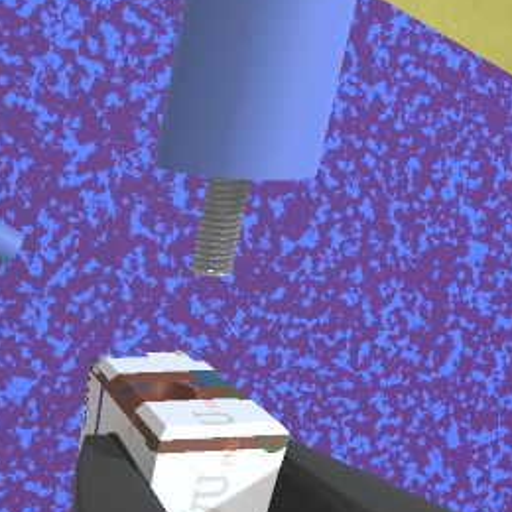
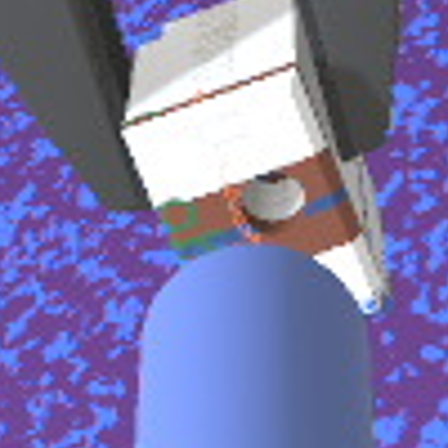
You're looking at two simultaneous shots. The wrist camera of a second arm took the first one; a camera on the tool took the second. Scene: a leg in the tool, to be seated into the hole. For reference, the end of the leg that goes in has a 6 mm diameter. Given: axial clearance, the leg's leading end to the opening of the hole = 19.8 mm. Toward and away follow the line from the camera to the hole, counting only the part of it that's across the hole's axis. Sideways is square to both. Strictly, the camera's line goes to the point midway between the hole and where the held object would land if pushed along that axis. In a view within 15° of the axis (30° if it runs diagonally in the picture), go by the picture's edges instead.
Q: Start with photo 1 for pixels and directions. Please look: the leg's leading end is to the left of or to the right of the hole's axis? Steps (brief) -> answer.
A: Tip at (210, 271), hole at (172, 390)
Gap along the axis ≈ 19.8 mm
Pushed straight in, it lands at (185, 392)
Its miss has a component of 12.7 px right
Scale that way ≈ 6.6 px/mm
Offset = 12.7 / 6.6 = 1.9 mm
=> right
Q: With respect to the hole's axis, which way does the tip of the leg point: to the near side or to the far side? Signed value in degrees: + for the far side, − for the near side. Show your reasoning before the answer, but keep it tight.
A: If it were straight, the leg would be seen about 76° from end-on
It's seen about 76° from end-on
Its back end leans 76 - 76 = 0°
=> 0
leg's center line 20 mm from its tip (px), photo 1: (241, 124)
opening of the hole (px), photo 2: (272, 203)
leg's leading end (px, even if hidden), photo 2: (255, 279)
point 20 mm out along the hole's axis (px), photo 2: (274, 284)
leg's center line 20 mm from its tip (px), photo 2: (254, 377)
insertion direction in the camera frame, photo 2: [0.00, -0.25, 0.97]
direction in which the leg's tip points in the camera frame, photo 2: [0.00, -0.25, 0.97]
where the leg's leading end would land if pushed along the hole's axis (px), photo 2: (255, 200)
